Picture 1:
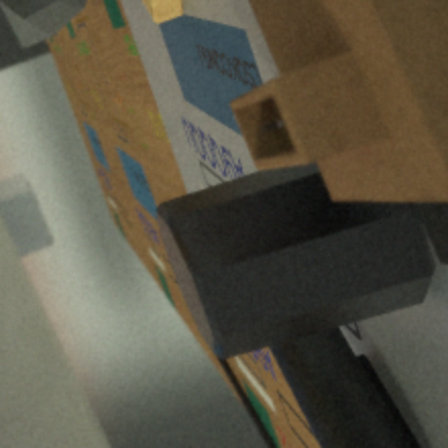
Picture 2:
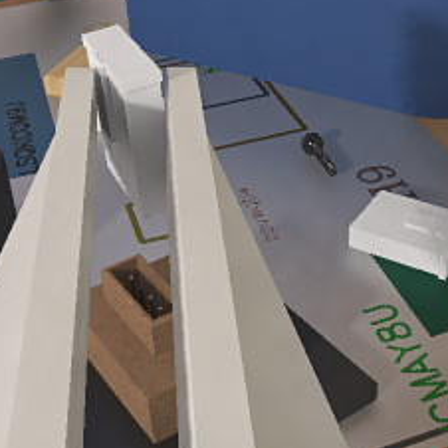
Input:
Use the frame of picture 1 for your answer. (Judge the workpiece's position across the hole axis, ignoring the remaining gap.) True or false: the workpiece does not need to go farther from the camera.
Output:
False
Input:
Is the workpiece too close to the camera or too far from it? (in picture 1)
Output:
Too close
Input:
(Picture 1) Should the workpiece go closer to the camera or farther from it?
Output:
Farther
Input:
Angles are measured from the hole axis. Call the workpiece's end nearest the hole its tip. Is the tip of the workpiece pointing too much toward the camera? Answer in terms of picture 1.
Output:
No
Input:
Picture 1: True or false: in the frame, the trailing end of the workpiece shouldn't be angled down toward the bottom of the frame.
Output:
True
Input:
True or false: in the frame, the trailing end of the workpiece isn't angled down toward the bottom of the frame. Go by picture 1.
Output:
False
